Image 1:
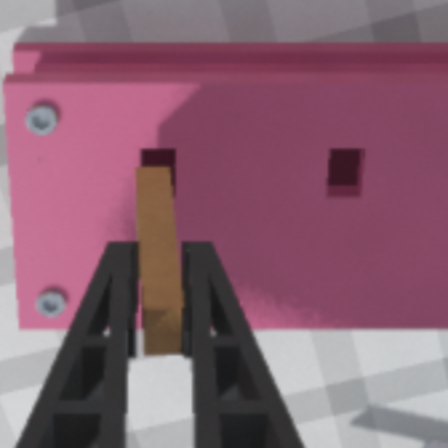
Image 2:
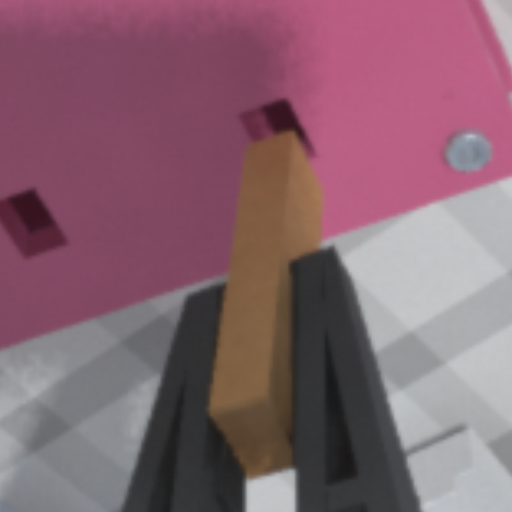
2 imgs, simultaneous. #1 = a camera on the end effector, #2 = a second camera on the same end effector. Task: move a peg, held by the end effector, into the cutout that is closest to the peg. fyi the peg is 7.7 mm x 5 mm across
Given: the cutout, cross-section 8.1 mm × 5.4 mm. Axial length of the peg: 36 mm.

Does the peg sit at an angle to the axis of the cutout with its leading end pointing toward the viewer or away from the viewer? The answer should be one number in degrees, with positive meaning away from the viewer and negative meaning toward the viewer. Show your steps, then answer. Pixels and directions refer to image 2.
If it were straight, the peg would be seen about 38° from end-on
It's seen about 36° from end-on
Its tail end leans 38 - 36 = 2° toward the viewer, so its leading end points away from the viewer
Answer: 2

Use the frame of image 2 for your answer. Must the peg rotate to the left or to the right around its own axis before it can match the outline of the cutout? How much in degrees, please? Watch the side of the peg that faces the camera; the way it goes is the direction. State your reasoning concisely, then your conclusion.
Across its leading end, its midline runs from (262, 173) to (308, 158)
Matched to the cutout, that would run from (262, 173) to (308, 158)
So it's rolled about 0°
Answer: 0°

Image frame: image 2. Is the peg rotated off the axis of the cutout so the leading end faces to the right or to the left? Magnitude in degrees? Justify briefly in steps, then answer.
Leading end at (285, 166)
30 mm back along its center line: (263, 383)
If it were straight, that would be at (288, 397)
The difference has a component of 25.0 px to the left
At about 12.3 px/mm, that's 25.0 / 12.3 = 2.0 mm
Its tail end leans asin(2.0 / 30) = 4° that way, so its leading end points to the right
Answer: 4° right

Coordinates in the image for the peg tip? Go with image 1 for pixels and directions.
(152, 189)

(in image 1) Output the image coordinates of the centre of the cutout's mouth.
(157, 172)

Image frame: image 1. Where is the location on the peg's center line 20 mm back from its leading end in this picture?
(157, 262)

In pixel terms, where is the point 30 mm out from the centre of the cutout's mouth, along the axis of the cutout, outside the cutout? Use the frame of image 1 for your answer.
(157, 268)

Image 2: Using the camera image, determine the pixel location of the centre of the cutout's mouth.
(278, 135)

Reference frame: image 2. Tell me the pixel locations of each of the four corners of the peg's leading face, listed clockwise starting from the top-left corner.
(246, 143), (293, 128), (324, 189), (277, 203)

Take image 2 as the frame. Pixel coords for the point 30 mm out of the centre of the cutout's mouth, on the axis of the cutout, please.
(279, 352)

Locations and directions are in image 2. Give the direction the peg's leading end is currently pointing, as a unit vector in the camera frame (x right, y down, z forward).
[0.07, -0.42, 0.90]

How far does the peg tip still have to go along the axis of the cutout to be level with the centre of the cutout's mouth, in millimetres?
5.5 mm

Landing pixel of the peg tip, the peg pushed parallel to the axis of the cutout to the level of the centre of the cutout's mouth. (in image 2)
(284, 132)

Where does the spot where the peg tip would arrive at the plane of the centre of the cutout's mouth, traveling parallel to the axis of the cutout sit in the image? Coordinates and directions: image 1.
(152, 173)

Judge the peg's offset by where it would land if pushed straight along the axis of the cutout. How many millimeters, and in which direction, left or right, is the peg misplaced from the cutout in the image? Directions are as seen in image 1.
0.8 mm, left

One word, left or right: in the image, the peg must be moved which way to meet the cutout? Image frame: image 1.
right

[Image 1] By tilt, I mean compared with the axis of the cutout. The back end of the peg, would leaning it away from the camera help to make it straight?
No
